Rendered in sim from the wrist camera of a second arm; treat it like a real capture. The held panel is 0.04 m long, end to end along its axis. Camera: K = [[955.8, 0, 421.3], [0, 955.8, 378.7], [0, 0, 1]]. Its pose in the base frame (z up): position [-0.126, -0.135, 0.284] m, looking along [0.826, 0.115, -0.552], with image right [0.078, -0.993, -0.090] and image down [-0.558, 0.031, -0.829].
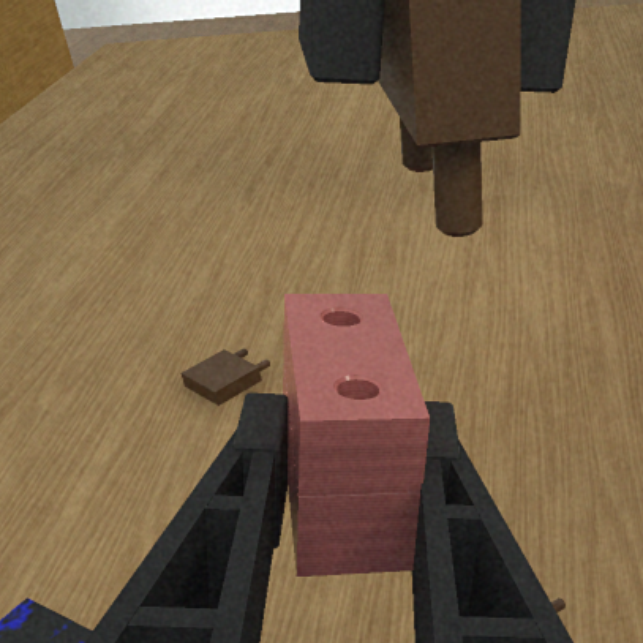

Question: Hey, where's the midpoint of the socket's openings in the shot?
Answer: [349, 349]
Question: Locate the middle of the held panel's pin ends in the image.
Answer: [439, 196]
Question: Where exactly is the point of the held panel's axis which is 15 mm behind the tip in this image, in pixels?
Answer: [432, 48]
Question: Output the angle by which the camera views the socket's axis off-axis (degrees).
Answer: 62°
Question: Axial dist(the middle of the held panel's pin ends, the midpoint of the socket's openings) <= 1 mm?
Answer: No
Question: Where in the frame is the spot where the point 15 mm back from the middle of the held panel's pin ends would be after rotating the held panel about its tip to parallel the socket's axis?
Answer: [453, 47]
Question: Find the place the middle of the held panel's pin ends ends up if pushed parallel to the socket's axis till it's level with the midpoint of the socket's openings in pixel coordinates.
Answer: [417, 423]
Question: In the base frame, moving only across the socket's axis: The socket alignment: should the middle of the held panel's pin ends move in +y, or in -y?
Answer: +y
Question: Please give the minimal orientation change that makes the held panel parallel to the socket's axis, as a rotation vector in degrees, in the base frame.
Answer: [8, 2, 0]
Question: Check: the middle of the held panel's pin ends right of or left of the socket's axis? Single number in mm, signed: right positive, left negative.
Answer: +9.3
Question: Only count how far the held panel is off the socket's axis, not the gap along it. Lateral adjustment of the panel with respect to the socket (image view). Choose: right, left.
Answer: Left
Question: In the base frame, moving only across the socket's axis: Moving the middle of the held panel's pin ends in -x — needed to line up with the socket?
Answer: No
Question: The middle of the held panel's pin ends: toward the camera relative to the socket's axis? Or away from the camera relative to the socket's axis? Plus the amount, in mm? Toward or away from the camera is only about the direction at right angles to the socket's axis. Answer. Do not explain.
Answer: Toward, 17.6 mm
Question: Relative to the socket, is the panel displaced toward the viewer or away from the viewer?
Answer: Toward the viewer
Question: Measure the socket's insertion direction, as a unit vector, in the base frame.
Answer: [-0.09, 0.17, -0.98]
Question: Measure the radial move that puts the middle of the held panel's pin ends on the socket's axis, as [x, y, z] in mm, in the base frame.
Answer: [16.8, 10.6, 0.3]
